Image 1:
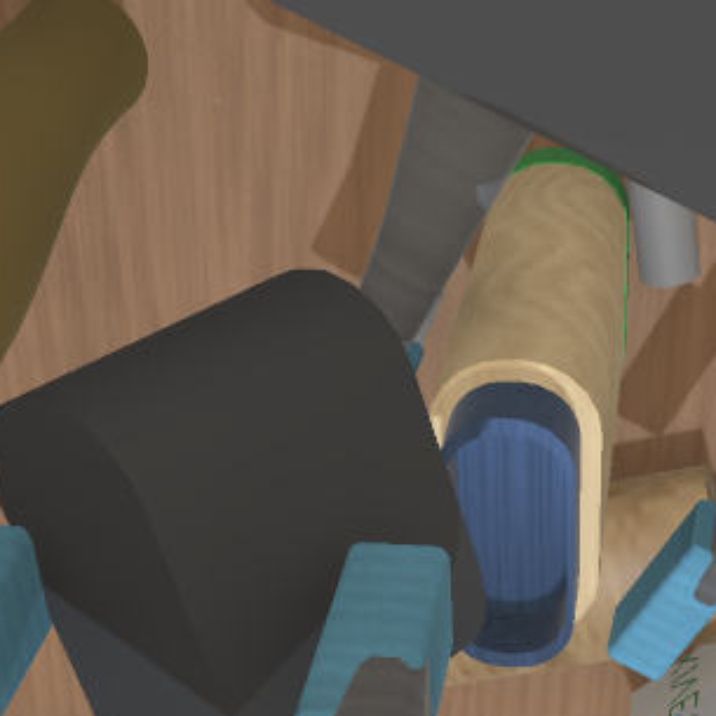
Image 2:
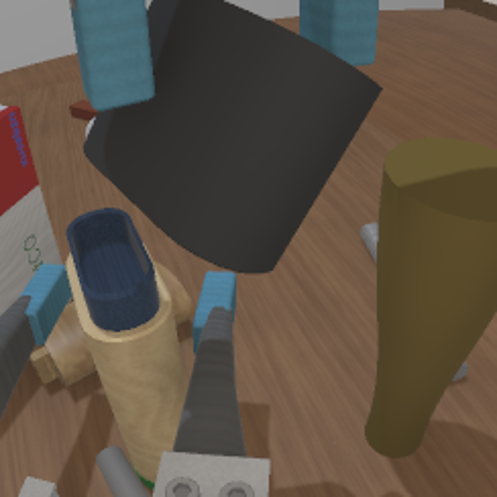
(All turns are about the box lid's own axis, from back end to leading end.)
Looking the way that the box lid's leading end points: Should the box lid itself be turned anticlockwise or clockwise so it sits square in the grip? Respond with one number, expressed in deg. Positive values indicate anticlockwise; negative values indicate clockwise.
-21
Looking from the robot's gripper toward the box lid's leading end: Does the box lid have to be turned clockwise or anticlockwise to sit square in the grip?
clockwise
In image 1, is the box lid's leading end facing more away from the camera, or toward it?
away
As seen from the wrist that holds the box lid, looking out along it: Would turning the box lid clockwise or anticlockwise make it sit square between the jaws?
clockwise
